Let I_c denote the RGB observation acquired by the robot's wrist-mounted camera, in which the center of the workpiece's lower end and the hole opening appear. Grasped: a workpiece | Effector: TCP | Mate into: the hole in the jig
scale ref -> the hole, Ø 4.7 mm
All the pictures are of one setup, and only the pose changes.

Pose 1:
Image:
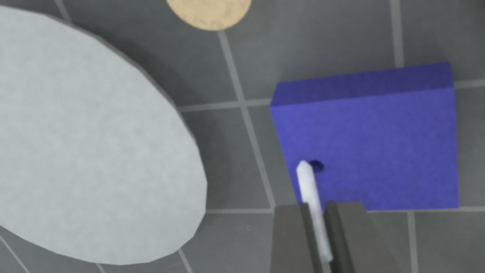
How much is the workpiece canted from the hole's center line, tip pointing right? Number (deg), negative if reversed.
-18
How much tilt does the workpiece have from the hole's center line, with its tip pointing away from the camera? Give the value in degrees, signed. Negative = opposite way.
-7
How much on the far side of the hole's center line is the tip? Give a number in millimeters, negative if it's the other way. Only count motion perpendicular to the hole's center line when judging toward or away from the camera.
-1.2
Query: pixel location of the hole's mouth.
x=315, y=167
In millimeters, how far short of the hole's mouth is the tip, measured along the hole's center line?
0.4 mm

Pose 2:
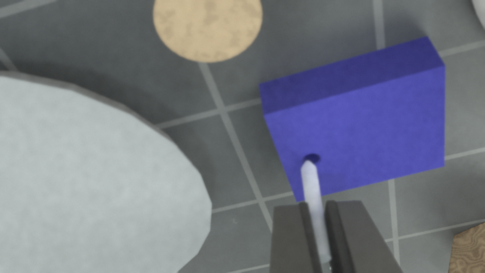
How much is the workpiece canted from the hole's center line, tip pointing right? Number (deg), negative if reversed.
3
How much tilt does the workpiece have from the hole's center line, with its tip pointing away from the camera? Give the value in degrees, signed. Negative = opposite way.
1
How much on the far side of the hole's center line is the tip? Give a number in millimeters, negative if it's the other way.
0.3
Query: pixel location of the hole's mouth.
x=311, y=160
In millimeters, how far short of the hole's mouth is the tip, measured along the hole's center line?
0.2 mm
